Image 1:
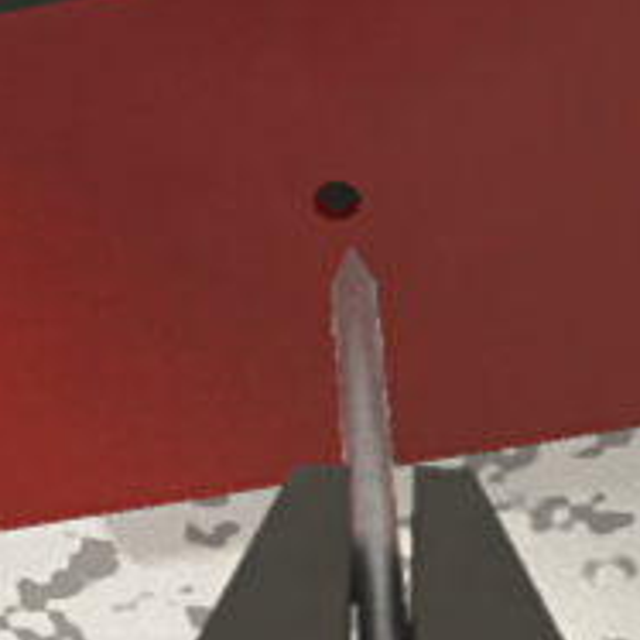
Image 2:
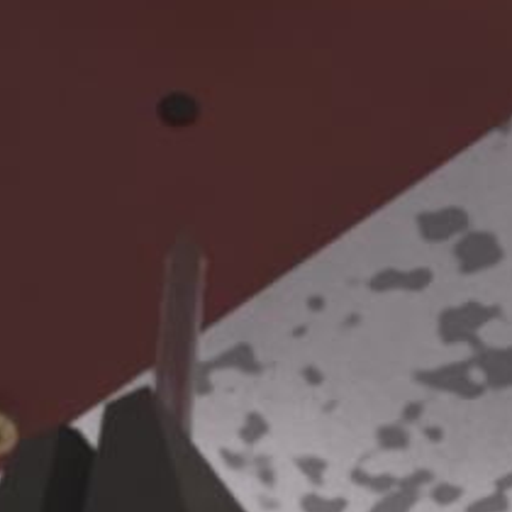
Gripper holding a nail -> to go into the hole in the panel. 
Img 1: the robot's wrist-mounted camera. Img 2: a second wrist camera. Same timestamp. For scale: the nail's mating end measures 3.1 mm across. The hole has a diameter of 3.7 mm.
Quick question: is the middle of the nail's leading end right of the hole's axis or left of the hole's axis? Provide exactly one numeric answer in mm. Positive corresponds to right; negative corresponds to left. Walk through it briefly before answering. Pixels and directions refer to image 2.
Leading end at (188, 227), hole at (178, 110)
Gap along the axis ≈ 12.2 mm
Pushed straight in, it lands at (189, 147)
Its miss has a component of 12.1 px right
Scale that way ≈ 11.48 px/mm
Offset = 12.1 / 11.48 = 1.1 mm
Answer: 1.1

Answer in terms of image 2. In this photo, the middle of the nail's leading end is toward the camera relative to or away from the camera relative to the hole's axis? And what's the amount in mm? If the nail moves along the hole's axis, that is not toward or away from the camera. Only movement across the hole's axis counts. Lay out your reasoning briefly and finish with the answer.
Image 2: leading end at (188, 227), hole at (178, 110)
Image 1: leading end at (350, 250), hole at (337, 201)
Let g be the gap along the axis, d the offset away from image 2's camera, and s the offset to the right in image 2
s ≈ 1.1 mm
In image 2 it looks 9.6 mm out along the axis: 0.53 g + 0.85 d - 0.01 s = 9.6
In image 1 it looks 3.5 mm out along the axis: 0.55 g - 0.72 d - 0.42 s = 3.5
Solving: g = 12.1 mm, d = 3.8 mm
Answer: away, 3.8 mm

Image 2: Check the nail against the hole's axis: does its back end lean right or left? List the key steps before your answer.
Leading end at (188, 227)
20 mm back along its center line: (175, 386)
If it were straight, that would be at (186, 382)
The difference has a component of 10.9 px left
At about 13.36 px/mm, that's 10.9 / 13.36 = 0.8 mm
Its back end leans asin(0.8 / 20) = 2° that way, so its leading end points right
Answer: left
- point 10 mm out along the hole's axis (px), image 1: (336, 276)
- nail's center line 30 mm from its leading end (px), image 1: (373, 531)
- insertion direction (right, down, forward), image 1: [0.01, -0.64, 0.77]
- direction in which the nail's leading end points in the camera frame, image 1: [-0.04, -0.64, 0.77]
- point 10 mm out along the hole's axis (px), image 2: (176, 174)
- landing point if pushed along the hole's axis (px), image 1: (350, 158)
